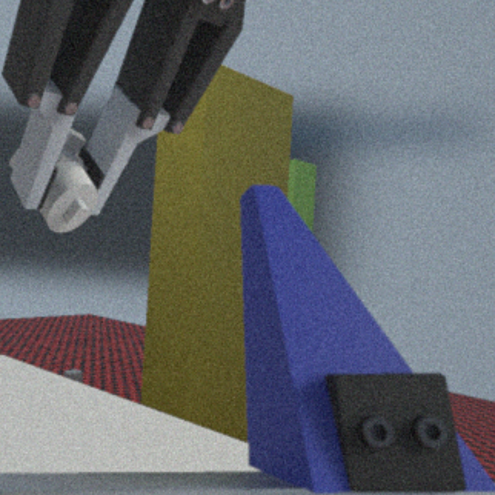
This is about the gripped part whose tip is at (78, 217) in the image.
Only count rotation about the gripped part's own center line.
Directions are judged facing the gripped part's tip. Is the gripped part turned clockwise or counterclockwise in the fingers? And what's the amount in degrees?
Clockwise, 18°
